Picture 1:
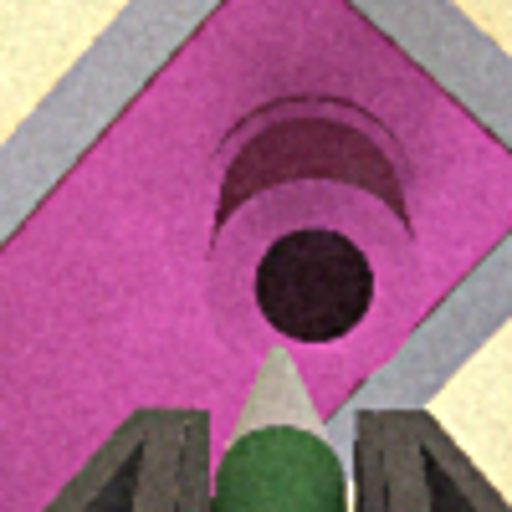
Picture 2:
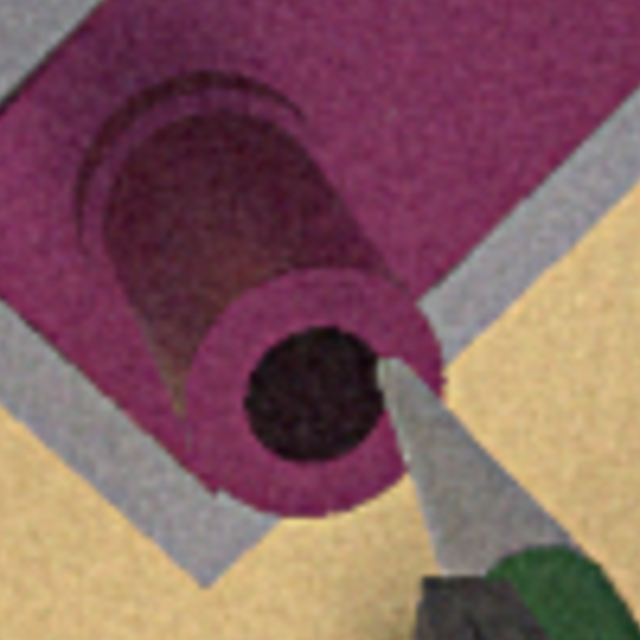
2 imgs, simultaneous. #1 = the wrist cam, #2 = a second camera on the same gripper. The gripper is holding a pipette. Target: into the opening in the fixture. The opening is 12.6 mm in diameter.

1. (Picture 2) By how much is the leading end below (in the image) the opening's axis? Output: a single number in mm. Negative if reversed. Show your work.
Leading end at (389, 369), opening at (316, 396)
Gap along the axis ≈ 7.4 mm
Pushed straight in, it lands at (366, 333)
Its miss has a component of 65.9 px toward the top of the picture
Scale that way ≈ 11.21 px/mm
Offset = 65.9 / 11.21 = 5.9 mm
Answer: -5.9
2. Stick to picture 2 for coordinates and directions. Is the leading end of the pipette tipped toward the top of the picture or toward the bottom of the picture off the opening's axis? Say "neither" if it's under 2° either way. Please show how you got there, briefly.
Leading end at (389, 369)
30 mm back along its center line: (493, 542)
If it were straight, that would be at (496, 542)
The difference has a component of 0.3 px toward the bottom of the picture
At about 13.01 px/mm, that's 0.3 / 13.01 = 0.0 mm
Its back end leans asin(0.0 / 30) = 0° that way
Answer: neither
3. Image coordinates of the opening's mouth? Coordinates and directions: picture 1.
(314, 285)
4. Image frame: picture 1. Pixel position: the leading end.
(278, 356)
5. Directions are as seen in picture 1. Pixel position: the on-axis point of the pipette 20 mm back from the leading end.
(278, 414)
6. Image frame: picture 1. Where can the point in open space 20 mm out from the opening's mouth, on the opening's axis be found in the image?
(316, 335)
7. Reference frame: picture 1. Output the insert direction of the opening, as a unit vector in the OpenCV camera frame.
[0.01, -0.39, 0.92]
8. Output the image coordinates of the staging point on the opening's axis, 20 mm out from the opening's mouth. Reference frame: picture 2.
(376, 503)
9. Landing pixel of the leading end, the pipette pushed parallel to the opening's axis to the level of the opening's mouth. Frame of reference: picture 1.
(278, 338)
